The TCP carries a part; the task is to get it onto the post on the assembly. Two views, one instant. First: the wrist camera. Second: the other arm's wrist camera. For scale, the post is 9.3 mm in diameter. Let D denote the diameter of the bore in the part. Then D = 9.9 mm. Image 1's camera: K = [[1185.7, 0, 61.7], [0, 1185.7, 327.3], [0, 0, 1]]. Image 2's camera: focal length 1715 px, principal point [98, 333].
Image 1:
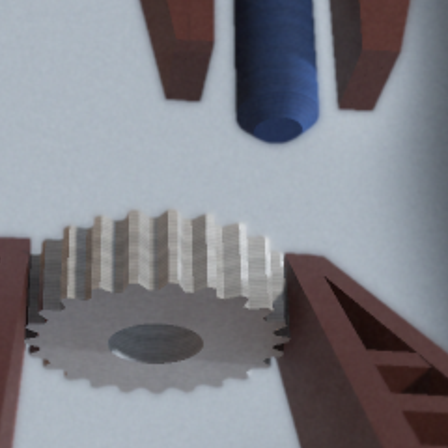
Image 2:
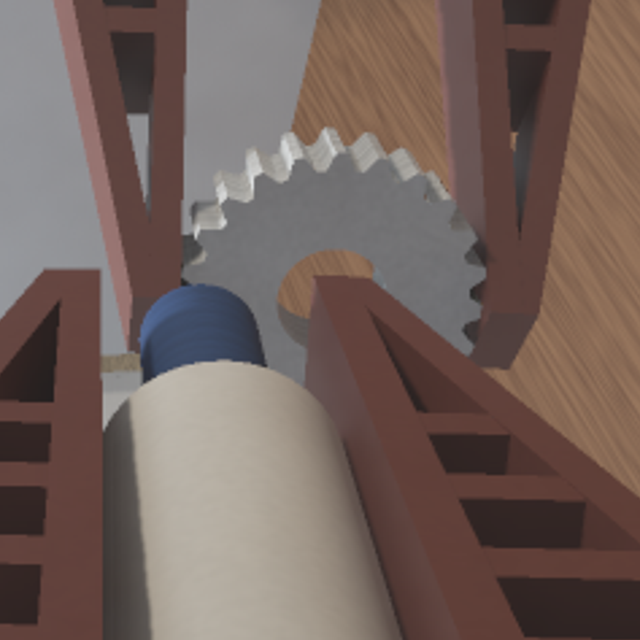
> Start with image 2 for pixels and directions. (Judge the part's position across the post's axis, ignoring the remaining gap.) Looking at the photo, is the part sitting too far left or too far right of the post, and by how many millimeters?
Too far right, 11.4 mm

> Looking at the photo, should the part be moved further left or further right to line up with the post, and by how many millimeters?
Further left, 11.4 mm

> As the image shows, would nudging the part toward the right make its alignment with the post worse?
Yes

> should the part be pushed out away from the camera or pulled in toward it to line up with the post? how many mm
pulled in toward the camera, 7.1 mm

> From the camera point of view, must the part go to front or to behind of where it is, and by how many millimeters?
To front, 7.1 mm
